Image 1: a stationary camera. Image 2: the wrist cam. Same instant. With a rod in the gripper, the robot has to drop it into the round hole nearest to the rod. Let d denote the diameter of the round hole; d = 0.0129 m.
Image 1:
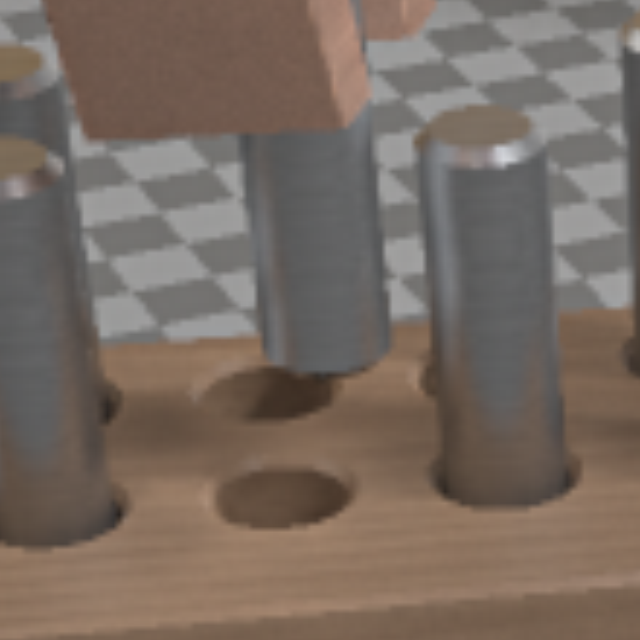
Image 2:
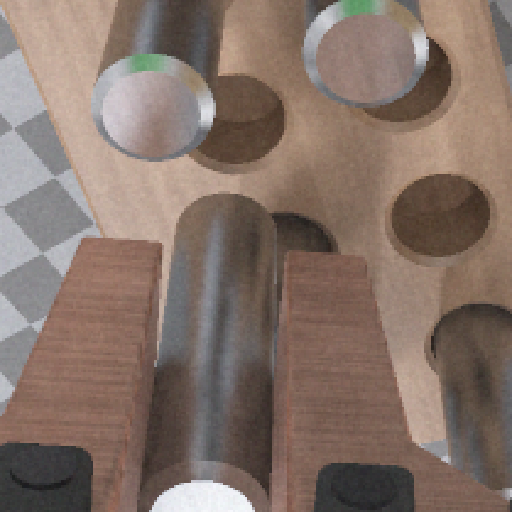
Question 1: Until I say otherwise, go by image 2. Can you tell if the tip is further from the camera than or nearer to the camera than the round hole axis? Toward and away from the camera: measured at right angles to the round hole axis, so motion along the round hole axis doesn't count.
further
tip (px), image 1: [328, 356]
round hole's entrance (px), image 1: [279, 490]
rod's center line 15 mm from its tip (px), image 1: [312, 201]
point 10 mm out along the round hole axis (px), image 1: [268, 394]
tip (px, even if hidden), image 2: [226, 229]
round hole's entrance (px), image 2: [234, 123]
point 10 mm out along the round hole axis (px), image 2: [230, 165]
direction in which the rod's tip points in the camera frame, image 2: [-0.02, -0.47, 0.88]
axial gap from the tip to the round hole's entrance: 14.4 mm
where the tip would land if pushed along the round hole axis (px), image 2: [231, 166]
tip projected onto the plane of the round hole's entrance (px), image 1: [343, 496]
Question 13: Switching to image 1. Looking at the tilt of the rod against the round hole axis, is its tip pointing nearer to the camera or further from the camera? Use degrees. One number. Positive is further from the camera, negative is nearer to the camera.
0
